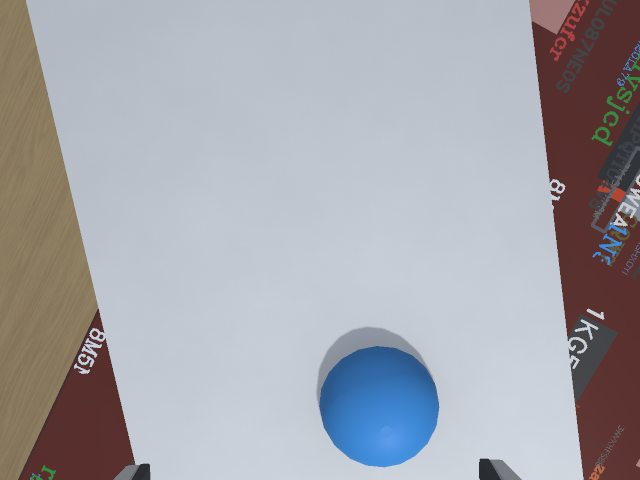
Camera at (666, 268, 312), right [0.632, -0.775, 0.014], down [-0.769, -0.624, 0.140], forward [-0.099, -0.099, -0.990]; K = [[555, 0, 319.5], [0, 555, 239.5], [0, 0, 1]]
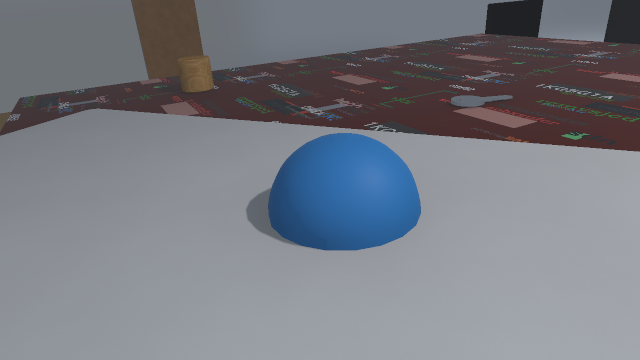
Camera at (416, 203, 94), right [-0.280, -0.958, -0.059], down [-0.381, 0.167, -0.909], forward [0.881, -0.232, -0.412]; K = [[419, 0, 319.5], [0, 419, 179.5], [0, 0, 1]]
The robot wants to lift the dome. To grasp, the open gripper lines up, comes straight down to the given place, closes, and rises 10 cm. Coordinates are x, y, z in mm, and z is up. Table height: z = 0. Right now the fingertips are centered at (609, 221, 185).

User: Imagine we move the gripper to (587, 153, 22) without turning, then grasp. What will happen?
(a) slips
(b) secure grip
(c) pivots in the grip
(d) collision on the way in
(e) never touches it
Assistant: a

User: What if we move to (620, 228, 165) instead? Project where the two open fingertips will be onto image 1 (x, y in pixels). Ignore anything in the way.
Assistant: (176, 388) and (464, 384)

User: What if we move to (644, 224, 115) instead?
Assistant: (258, 290) and (478, 287)

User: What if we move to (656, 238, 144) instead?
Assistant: (237, 251) and (497, 248)

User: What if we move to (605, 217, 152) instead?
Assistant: (185, 427) and (447, 423)
